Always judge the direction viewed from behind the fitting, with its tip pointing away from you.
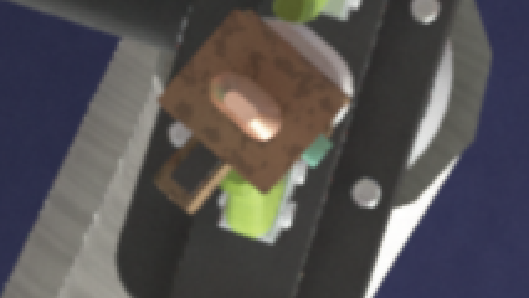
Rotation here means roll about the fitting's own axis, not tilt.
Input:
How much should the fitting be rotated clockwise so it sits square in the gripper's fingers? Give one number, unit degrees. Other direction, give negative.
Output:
24
